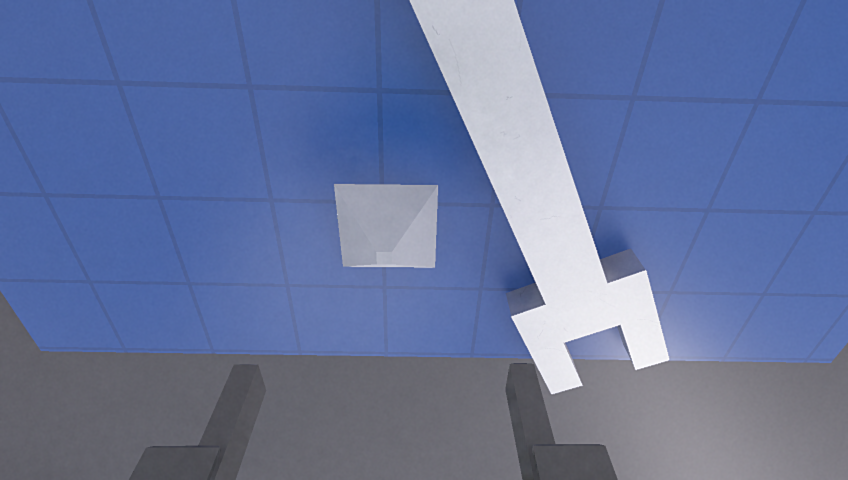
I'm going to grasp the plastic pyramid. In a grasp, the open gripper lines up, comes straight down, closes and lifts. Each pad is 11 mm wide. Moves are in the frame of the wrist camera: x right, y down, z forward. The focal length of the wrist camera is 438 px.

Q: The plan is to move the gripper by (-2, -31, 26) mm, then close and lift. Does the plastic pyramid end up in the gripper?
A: No

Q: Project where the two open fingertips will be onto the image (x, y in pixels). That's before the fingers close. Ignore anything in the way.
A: (284, 260) and (485, 259)

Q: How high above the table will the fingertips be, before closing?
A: 23 mm

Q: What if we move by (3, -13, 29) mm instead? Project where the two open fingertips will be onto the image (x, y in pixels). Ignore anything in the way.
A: (302, 311) and (499, 311)

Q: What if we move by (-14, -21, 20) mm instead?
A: (243, 290) and (453, 290)

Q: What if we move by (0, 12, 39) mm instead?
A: (302, 373) and (486, 372)

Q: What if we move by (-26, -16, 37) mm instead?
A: (231, 300) and (419, 300)

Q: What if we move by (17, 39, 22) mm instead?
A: (338, 467) and (544, 466)

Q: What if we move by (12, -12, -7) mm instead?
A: (297, 336) and (553, 336)
